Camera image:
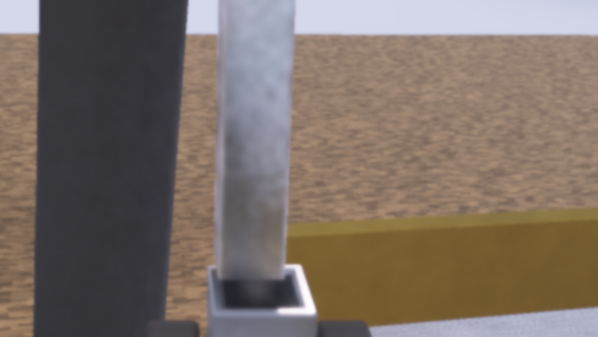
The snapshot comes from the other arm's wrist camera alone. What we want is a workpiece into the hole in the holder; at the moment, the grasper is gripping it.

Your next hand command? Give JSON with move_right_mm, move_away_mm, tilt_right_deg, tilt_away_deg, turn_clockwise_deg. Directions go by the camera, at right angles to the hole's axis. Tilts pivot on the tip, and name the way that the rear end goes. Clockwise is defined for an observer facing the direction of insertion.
{"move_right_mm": 1.9, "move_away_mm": -3.2, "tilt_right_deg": 0, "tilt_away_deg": -1, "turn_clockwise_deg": 0}
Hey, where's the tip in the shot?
[248, 264]
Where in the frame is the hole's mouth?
[259, 287]
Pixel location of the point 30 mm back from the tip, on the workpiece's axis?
[253, 75]
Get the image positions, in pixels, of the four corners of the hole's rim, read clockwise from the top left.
[221, 270], [291, 270], [301, 306], [226, 306]
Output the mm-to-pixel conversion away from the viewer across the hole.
3.3
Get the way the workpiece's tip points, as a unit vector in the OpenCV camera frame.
[0.01, 0.96, 0.28]
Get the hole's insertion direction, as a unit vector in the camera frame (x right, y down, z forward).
[0.01, 0.96, 0.29]
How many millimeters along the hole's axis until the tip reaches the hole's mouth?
2.2 mm
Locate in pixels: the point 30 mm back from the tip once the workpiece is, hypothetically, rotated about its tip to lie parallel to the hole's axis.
[253, 76]
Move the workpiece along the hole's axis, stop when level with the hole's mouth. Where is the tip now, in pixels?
[247, 276]
